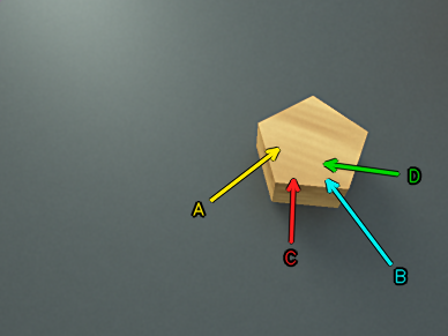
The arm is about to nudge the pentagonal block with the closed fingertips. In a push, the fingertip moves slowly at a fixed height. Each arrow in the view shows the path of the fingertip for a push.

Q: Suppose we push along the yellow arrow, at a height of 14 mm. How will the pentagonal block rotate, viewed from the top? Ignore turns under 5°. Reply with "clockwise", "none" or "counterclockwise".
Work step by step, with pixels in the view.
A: The push goes from [211, 200] to [277, 149].
In the view, it goes mostly right.
The center of mass is at [308, 154]. Projected to the push's height, it's at [310, 148].
The push's line passes above the center of mass.
Pushing right, above the center of mass, turns it clockwise.
Answer: clockwise
